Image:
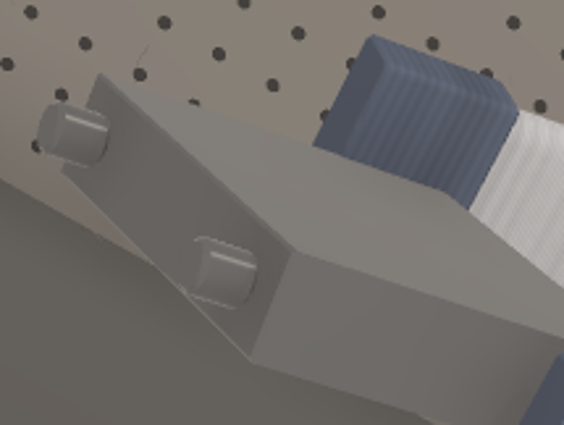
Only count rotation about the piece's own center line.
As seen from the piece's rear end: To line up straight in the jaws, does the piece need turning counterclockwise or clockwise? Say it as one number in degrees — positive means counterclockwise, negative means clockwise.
12

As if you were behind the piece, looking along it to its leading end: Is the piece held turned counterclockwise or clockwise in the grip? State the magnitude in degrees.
Clockwise, 12°

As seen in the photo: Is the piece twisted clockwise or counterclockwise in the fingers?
Counterclockwise
